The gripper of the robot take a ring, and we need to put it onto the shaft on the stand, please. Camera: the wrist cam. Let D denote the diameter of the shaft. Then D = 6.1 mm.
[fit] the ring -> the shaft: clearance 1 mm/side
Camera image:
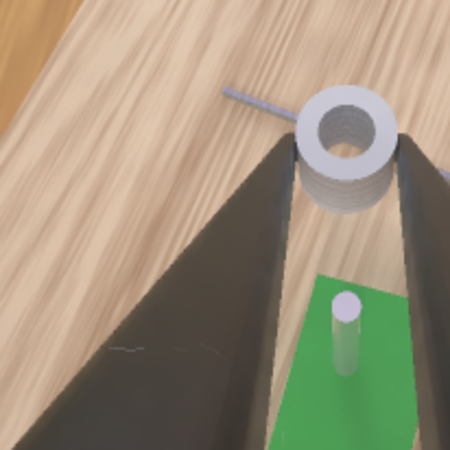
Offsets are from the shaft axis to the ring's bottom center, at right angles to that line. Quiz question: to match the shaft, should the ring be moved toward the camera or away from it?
Away from it
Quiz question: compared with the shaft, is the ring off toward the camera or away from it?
Toward it
